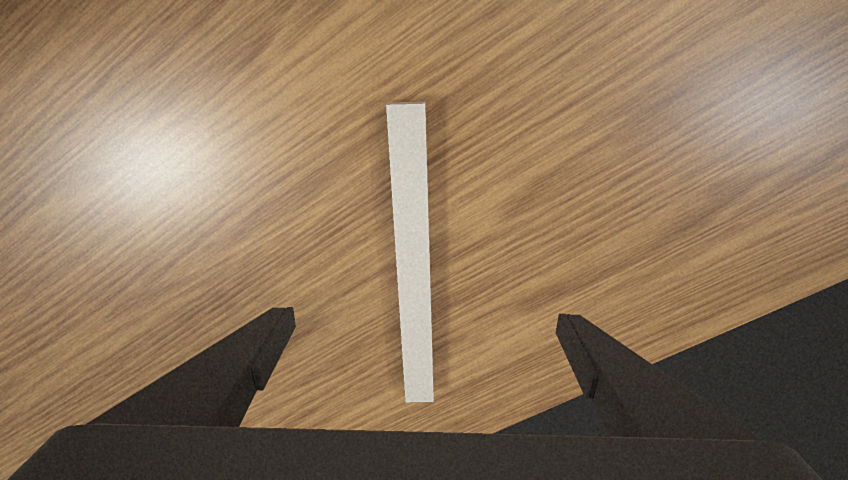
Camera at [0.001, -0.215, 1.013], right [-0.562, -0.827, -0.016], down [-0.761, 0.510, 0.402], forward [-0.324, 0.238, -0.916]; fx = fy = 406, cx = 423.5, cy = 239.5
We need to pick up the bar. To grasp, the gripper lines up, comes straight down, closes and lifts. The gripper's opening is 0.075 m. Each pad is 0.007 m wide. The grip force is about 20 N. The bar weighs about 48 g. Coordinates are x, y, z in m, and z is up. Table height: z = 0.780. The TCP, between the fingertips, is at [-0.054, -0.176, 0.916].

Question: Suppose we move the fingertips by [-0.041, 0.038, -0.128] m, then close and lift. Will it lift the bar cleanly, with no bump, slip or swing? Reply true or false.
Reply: true

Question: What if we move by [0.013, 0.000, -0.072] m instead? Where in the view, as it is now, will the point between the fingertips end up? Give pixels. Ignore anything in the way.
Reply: [411, 203]

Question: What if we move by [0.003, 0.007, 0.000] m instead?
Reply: [401, 323]

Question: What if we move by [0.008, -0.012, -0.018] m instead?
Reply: [443, 252]

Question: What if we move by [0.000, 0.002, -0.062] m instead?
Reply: [424, 237]

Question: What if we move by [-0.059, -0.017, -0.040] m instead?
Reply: [541, 344]

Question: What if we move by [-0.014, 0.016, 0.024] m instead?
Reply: [403, 441]

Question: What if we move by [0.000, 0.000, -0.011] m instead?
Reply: [425, 299]

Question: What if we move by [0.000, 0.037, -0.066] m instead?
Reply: [360, 272]
